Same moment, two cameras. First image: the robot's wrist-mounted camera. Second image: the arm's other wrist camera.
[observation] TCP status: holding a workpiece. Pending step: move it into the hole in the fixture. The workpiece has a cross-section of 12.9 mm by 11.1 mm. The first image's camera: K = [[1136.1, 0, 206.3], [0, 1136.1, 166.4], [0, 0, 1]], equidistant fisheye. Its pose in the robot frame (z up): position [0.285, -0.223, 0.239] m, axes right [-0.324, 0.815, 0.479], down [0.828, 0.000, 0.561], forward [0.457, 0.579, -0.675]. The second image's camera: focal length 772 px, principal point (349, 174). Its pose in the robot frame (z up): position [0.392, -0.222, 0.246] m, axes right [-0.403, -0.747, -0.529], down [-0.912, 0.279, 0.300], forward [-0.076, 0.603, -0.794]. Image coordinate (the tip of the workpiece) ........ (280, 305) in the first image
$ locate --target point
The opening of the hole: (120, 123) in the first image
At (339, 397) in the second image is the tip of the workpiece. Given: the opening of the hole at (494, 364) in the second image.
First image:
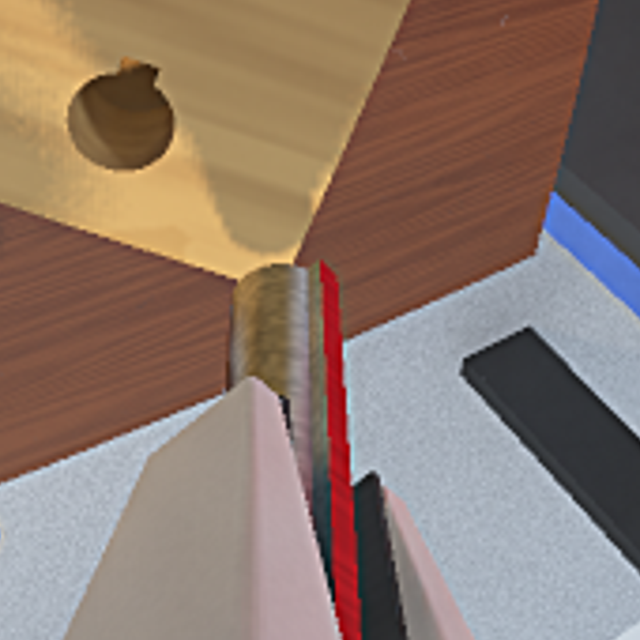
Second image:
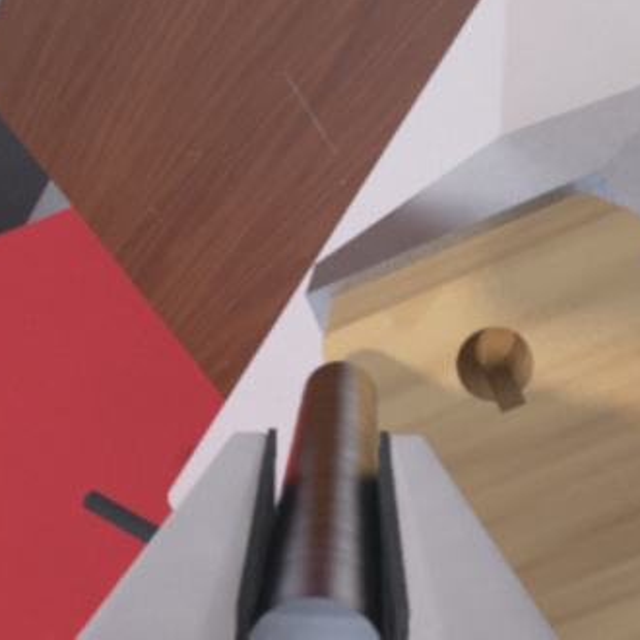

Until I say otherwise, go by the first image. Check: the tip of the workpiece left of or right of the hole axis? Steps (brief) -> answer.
Leading end at (280, 305), hole at (120, 123)
Gap along the axis ≈ 12.3 mm
Pushed straight in, it lands at (280, 247)
Its miss has a component of 174.0 px right
Scale that way ≈ 8.43 px/mm
Offset = 174.0 / 8.43 = 20.6 mm
=> right

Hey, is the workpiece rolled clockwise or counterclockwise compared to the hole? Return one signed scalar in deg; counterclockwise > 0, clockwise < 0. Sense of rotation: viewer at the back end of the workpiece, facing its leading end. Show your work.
Across its leading end, its midline runs from (239, 336) to (322, 272)
Matched to the hole, that would run from (260, 347) to (301, 259)
So it's rolled about 26° clockwise
=> -26

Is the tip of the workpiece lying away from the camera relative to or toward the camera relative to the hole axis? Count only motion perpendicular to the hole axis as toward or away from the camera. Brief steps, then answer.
The first image: leading end at (280, 305), hole at (120, 123)
The second image: leading end at (339, 397), hole at (494, 364)
Let g be the gap along the axis, d the offset away from the first image's camera, and s the offset to the right in the first image
s ≈ 20.6 mm
In the first image it looks 14.7 mm out along the axis: 0.45 g + 0.88 d - 0.16 s = 14.7
In the second image it looks -5.1 mm out along the axis: 0.36 g - 0.92 d + 0.17 s = -5.1
Solving: g = 12.3 mm, d = 14.2 mm
=> away

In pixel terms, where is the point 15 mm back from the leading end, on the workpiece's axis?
(279, 388)

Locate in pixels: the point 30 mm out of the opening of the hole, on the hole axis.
(81, 262)

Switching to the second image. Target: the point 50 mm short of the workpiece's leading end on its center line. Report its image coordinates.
(318, 623)

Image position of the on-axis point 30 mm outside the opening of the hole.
(534, 445)

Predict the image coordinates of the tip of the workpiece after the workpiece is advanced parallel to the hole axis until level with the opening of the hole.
(342, 368)

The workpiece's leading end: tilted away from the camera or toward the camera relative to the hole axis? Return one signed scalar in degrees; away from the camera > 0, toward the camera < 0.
0
